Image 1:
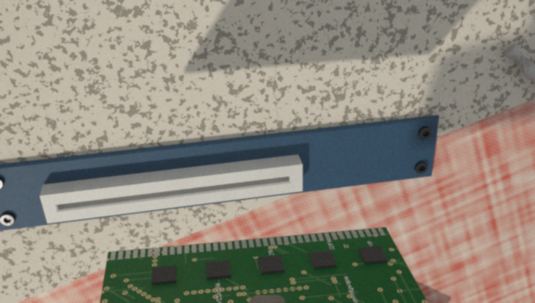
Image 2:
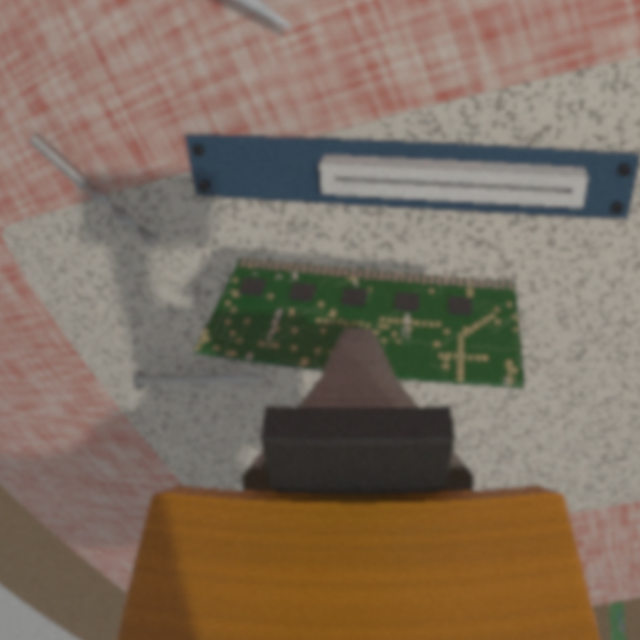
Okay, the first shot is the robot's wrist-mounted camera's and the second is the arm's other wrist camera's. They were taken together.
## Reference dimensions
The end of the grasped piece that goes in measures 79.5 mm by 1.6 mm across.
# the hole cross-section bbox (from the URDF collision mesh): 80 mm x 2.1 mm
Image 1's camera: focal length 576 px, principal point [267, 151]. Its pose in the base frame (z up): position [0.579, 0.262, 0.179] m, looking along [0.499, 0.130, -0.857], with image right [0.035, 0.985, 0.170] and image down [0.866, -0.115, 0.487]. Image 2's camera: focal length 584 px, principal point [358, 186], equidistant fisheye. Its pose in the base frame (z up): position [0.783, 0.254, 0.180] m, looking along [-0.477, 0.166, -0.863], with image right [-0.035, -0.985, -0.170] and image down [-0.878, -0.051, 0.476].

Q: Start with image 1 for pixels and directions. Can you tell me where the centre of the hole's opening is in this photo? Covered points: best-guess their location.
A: [176, 193]
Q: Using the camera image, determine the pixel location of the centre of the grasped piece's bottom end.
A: [251, 240]
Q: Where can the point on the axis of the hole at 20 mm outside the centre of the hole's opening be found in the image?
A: [179, 228]
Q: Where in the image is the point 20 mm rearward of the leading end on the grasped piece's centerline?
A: [260, 287]
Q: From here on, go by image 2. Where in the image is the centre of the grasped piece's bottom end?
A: [374, 271]
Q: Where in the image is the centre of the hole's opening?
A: [453, 185]
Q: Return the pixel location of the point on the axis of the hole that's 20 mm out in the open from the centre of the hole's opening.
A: [451, 217]
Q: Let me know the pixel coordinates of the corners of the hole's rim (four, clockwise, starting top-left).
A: [338, 177], [568, 188], [567, 194], [338, 182]
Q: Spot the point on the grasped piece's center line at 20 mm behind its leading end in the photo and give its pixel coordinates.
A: [365, 320]
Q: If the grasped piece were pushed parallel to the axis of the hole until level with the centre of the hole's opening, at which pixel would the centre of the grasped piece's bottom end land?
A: [391, 201]
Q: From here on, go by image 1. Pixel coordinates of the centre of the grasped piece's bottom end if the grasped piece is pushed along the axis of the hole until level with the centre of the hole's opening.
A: [234, 168]
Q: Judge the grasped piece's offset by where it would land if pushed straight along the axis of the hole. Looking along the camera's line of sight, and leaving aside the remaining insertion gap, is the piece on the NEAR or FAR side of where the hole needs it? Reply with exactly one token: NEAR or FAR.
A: NEAR
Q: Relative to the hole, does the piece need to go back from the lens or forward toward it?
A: Back from the lens, 6.5 mm.
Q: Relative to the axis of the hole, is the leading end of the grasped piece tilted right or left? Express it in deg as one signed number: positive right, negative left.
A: +1.4
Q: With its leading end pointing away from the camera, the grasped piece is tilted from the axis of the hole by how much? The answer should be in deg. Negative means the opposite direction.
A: +1.8
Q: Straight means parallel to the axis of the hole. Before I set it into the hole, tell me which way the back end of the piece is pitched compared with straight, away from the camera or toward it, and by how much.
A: Toward the camera by 1.8°
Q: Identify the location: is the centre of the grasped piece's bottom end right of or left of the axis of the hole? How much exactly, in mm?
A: right, 20.7 mm
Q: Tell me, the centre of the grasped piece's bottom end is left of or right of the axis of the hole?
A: right
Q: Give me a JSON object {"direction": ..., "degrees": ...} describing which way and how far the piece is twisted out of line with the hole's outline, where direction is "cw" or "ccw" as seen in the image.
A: {"direction": "cw", "degrees": 2.1}
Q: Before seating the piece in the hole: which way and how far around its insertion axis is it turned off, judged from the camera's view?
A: clockwise 2.1°
